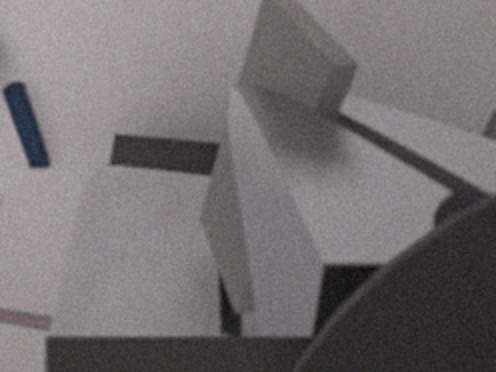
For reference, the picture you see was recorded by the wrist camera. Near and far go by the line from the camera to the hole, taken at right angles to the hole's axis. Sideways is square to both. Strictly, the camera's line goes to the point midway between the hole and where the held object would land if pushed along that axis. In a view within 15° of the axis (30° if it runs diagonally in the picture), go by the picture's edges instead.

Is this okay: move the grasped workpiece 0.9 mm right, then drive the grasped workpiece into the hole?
No. Swing the grasped workpiece's tail end 12 deg left, pivoting on its tip. Roll it 19 deg clockwise, as seen from its tail end. Then make that move, and slide it straight in.
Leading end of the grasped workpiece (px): (224, 262)
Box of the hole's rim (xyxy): [217, 241, 243, 337]
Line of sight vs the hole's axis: 34 deg
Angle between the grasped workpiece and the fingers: 75 deg
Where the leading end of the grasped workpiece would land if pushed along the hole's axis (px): (225, 283)
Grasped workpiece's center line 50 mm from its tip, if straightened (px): (218, 90)
